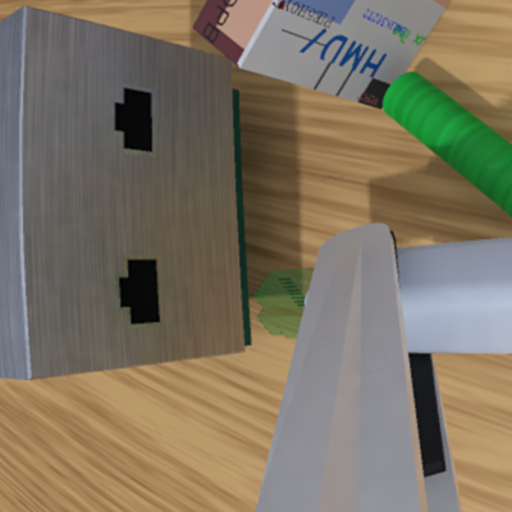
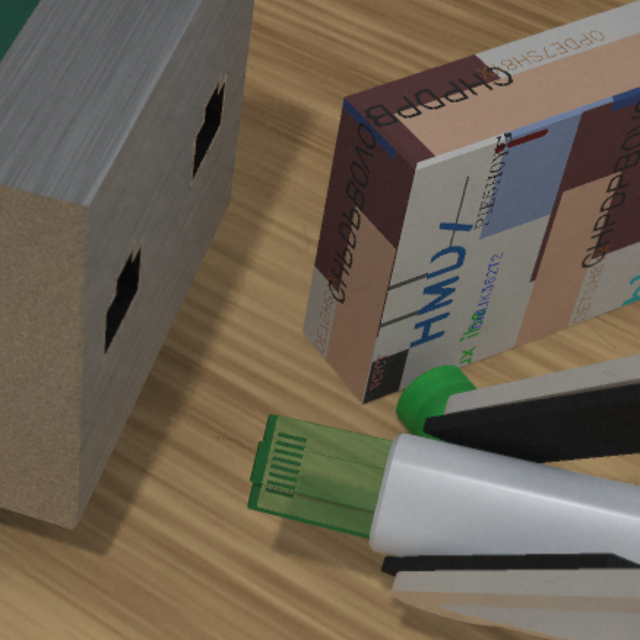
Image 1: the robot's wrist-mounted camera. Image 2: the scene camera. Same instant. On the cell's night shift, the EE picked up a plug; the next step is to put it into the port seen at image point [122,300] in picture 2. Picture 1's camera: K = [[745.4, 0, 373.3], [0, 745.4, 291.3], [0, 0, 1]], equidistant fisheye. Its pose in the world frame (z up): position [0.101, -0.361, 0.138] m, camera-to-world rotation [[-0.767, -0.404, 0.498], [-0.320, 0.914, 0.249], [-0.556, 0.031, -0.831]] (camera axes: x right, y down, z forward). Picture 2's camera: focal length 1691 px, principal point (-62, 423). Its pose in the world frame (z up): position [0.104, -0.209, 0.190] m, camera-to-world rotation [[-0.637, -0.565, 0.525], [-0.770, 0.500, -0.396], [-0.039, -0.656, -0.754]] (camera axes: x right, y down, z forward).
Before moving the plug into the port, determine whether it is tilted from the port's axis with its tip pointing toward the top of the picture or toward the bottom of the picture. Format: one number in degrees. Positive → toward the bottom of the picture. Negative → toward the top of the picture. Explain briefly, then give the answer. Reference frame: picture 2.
Tip at (262, 461)
30 mm back along its center line: (518, 521)
If it were straight, that would be at (514, 534)
The difference has a component of 13.5 px toward the top of the picture
At about 8.69 px/mm, that's 13.5 / 8.69 = 1.6 mm
Its back end leans asin(1.6 / 30) = 3° that way, so its tip points toward the bottom of the picture
So: 3
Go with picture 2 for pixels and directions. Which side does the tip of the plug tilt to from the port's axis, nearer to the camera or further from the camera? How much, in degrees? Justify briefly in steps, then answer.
If it were straight, the plug would be seen about 84° from end-on
It's seen about 80° from end-on
Its back end leans 84 - 80 = 4° nearer to the camera, so its tip points further from the camera
So: 4° further
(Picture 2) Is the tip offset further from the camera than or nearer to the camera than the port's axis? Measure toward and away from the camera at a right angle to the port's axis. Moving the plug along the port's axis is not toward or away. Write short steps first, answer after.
Picture 2: tip at (262, 461), port at (122, 300)
Picture 1: tip at (277, 305), port at (143, 291)
Let g be the gap along the axis, d the offset away from picture 2's camera, and s the offset downward in picture 2
s ≈ 13.9 mm
In picture 2 it looks 21.4 mm out along the axis: 0.98 g + 0.21 d - 0.01 s = 21.4
In picture 1 it looks 4.8 mm across the axis (down is positive): -0.64 d + 0.77 s = 4.8
Solving: g = 20.0 mm, d = 9.2 mm
So: further
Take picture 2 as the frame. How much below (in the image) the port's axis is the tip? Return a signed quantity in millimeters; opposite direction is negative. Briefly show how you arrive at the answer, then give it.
Tip at (262, 461), port at (122, 300)
Gap along the axis ≈ 20.1 mm
Pushed straight in, it lands at (105, 415)
Its miss has a component of 115.0 px toward the bottom of the picture
Scale that way ≈ 8.25 px/mm
Offset = 115.0 / 8.25 = 13.9 mm
So: 13.9
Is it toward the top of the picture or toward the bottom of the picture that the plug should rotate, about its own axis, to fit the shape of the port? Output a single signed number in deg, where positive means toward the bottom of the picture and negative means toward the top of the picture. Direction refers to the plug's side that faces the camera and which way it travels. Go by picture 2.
-43
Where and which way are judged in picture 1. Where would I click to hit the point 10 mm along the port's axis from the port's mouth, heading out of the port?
(177, 288)
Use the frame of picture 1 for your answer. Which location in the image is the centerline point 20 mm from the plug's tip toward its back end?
(358, 301)
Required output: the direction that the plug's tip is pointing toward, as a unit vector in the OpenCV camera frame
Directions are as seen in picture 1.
[-0.78, 0.04, 0.63]
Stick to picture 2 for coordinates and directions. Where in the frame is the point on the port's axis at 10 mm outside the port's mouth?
(203, 322)
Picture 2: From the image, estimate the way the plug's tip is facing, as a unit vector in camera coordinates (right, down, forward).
[-0.90, -0.22, 0.36]
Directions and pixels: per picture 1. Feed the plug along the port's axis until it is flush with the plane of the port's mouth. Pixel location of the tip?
(205, 309)
